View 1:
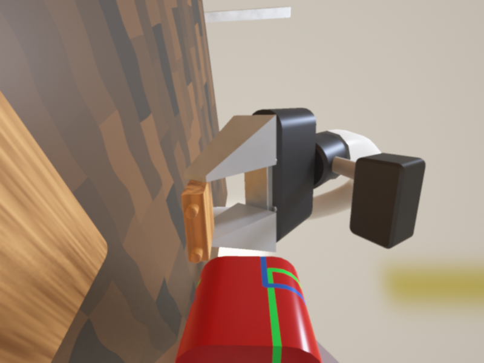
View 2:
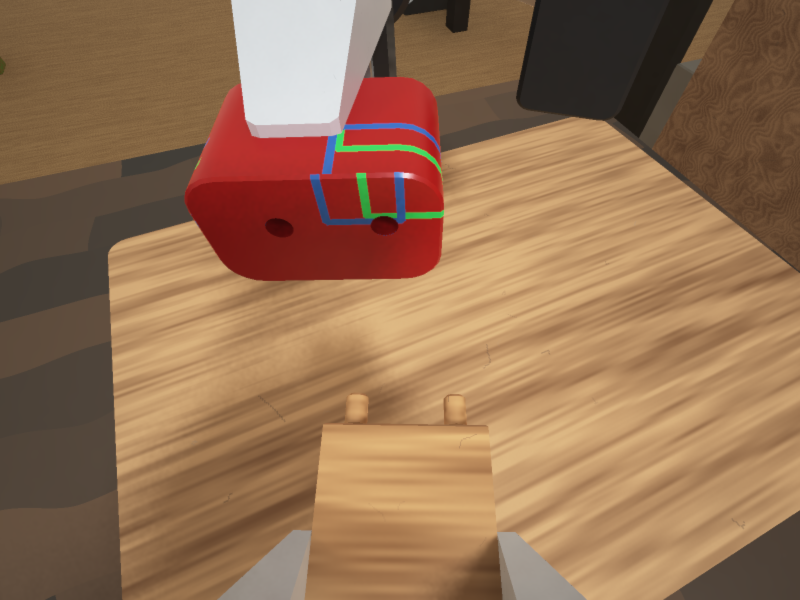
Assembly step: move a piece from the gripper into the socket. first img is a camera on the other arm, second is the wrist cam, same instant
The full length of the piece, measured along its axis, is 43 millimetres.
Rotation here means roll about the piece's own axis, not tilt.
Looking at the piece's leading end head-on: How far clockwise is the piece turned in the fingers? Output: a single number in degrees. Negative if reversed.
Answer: 0
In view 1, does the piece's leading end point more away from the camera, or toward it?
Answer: toward
